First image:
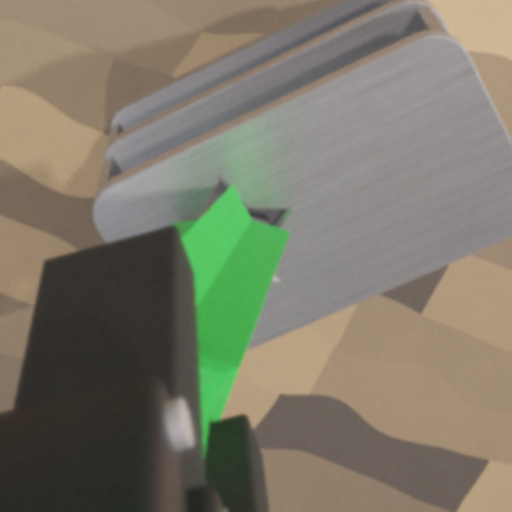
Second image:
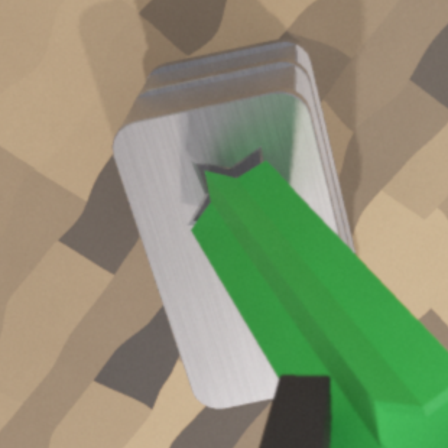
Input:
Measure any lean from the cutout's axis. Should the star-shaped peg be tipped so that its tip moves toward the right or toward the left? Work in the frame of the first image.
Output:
Its tip should move toward the left.

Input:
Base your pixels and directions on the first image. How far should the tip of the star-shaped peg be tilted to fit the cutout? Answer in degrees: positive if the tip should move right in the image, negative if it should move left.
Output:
-7°

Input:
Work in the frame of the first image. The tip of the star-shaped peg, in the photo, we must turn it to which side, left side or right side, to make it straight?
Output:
left

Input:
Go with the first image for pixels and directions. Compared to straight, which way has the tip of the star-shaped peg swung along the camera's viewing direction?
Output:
Away from the camera

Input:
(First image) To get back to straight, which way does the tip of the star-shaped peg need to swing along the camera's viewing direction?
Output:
Toward the camera

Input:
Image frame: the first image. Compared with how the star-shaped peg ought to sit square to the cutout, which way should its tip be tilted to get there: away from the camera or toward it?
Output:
Toward it

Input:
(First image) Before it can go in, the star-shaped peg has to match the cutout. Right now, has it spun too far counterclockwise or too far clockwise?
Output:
clockwise

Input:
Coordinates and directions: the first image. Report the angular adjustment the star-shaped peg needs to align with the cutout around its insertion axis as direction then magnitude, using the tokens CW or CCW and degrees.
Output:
CCW 11

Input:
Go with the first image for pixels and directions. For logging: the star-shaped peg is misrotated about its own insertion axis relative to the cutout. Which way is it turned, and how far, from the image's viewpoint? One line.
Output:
clockwise 11 degrees
